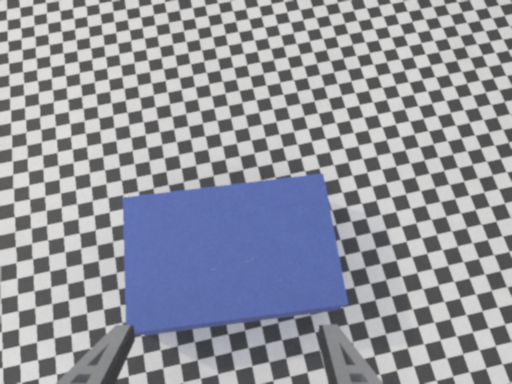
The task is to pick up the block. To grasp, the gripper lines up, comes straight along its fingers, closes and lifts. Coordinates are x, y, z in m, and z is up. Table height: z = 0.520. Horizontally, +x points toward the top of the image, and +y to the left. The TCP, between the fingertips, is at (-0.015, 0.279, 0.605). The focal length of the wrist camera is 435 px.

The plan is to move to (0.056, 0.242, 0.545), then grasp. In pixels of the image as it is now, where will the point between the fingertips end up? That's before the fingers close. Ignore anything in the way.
(311, 184)

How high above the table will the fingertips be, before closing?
0.025 m

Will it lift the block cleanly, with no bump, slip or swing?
No.
